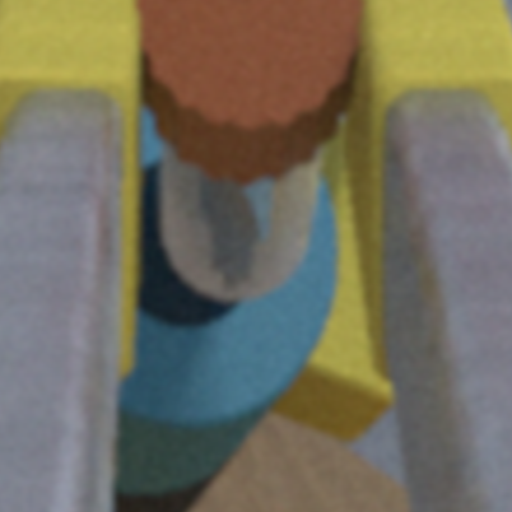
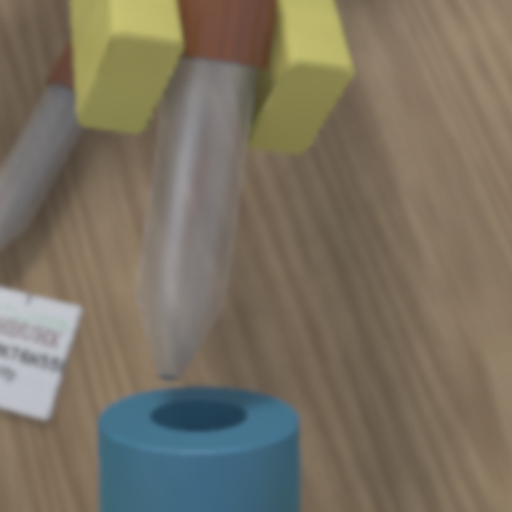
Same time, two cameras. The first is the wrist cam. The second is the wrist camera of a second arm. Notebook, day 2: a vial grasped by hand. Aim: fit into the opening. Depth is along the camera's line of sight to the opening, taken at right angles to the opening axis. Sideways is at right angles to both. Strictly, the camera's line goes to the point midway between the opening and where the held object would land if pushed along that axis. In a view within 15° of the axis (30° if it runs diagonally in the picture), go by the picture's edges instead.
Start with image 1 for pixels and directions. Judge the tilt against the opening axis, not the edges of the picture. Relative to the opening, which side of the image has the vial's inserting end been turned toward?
Right
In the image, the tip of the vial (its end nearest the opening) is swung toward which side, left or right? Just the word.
right
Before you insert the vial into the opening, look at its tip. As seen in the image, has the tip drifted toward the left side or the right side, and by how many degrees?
The right side, 8 degrees
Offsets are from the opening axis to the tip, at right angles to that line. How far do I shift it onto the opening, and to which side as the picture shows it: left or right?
4.0 mm to the left
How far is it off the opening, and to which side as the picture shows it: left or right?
4.0 mm to the right
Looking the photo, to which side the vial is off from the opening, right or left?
Right
